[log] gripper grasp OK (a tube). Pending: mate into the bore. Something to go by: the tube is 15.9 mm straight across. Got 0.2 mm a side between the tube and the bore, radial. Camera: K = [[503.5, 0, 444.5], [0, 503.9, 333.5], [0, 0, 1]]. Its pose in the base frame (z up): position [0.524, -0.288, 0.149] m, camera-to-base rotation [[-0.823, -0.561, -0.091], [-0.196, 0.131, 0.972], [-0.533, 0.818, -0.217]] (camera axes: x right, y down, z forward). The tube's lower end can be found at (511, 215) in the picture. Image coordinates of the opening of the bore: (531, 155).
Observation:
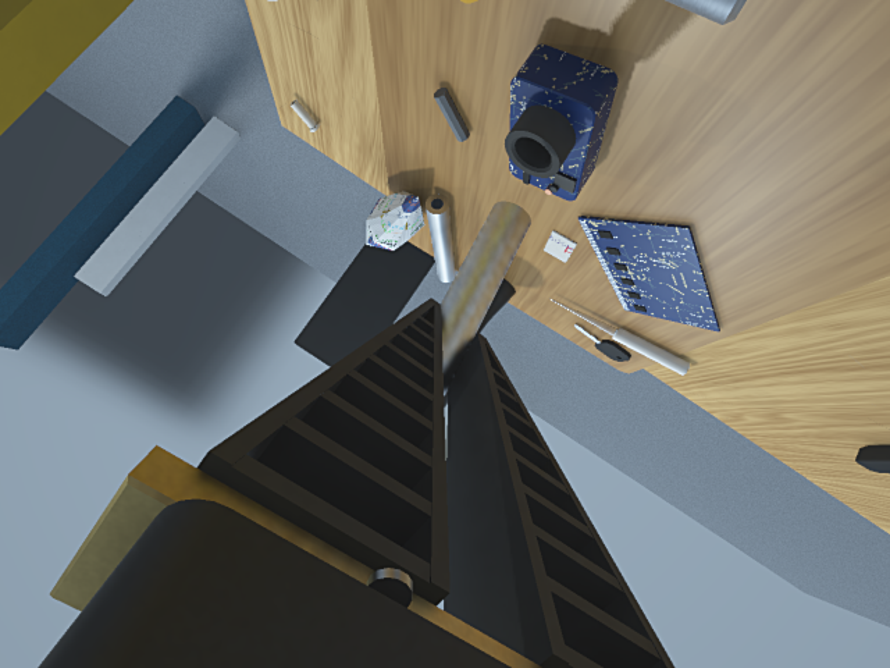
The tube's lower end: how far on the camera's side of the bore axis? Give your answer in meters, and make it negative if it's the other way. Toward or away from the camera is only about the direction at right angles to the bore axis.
-0.001
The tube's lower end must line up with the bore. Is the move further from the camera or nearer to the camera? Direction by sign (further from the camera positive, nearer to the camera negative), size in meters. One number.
-0.001
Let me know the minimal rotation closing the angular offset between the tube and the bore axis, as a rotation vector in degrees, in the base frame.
[-6, 5, 0]
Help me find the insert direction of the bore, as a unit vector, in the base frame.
[0.00, 0.00, -1.00]
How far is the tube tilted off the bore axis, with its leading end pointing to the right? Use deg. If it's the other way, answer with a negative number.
-5
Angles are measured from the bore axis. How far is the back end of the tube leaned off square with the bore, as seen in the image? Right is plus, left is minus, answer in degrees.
5°
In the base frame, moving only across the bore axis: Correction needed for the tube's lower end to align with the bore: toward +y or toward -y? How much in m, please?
0.001 m -y
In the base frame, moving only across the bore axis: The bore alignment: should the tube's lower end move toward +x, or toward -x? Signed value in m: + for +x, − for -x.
0.007
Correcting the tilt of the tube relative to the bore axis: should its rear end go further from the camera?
yes
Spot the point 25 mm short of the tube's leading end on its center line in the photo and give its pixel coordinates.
(484, 268)
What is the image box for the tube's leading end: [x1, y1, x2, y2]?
[492, 201, 531, 229]
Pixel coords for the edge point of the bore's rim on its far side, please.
(525, 165)
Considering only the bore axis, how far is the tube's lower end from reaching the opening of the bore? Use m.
0.025 m
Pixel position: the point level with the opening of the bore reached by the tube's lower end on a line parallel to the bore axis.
(544, 166)
